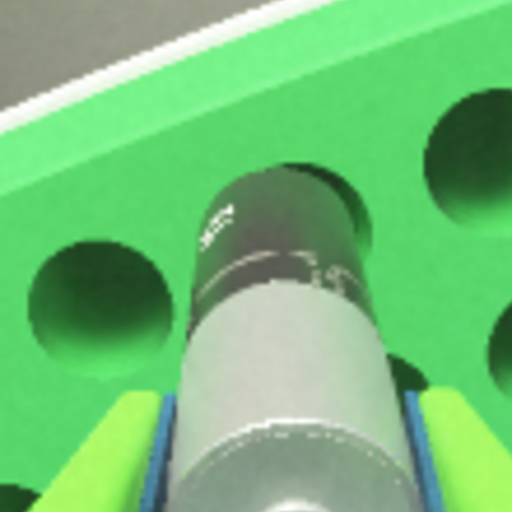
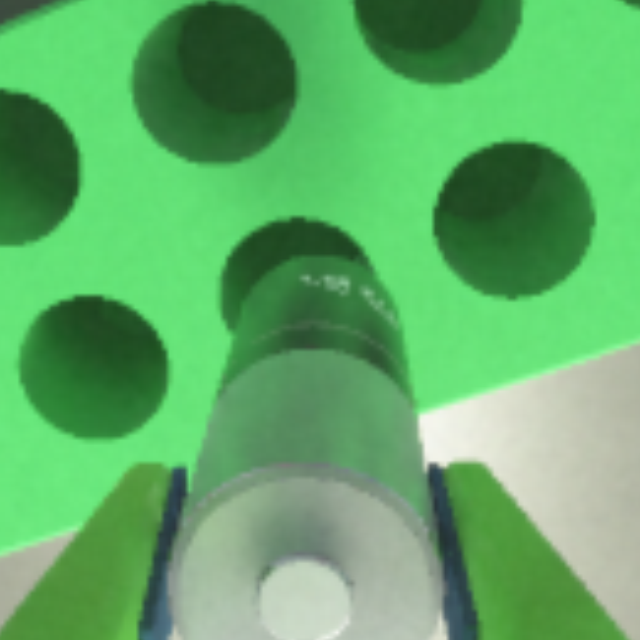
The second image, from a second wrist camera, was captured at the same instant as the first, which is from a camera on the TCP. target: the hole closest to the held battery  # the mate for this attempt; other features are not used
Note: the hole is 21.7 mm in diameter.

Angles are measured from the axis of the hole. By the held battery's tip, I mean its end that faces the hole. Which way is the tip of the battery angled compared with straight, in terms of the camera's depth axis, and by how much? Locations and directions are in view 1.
Toward the camera, 2°
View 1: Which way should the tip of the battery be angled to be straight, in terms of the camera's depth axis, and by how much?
Away from the camera, 2°
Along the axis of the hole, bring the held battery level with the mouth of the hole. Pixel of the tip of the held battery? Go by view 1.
(274, 222)
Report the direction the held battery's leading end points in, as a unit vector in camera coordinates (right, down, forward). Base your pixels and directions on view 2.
[0.03, -0.36, 0.93]
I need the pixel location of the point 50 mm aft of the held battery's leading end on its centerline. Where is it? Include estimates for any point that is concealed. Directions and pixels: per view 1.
(287, 419)
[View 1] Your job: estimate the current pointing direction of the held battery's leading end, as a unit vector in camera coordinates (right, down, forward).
[-0.02, -0.43, 0.90]
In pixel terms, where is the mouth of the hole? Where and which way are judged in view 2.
(298, 295)
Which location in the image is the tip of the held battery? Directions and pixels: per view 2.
(319, 334)
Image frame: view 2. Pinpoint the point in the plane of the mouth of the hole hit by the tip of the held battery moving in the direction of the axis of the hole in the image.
(321, 311)
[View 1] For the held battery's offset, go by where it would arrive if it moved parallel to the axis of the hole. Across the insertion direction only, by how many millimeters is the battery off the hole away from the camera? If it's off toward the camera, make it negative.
-2.5 mm
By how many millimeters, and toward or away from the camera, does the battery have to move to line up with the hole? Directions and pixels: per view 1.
2.5 mm away from the camera.
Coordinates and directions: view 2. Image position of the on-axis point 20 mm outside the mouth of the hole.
(292, 343)
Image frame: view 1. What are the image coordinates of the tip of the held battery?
(276, 242)
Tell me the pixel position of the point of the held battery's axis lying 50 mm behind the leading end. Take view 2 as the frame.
(310, 489)
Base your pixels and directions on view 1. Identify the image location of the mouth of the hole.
(296, 236)
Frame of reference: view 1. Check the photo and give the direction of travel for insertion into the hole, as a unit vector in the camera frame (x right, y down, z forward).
[-0.03, -0.40, 0.92]
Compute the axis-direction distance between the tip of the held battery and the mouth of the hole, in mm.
10.0 mm
